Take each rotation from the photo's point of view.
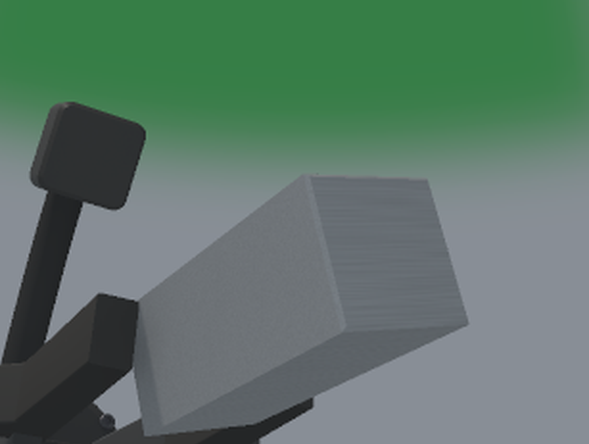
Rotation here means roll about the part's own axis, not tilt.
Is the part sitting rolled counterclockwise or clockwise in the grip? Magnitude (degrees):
counterclockwise, 17 degrees
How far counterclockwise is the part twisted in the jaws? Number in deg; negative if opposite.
17
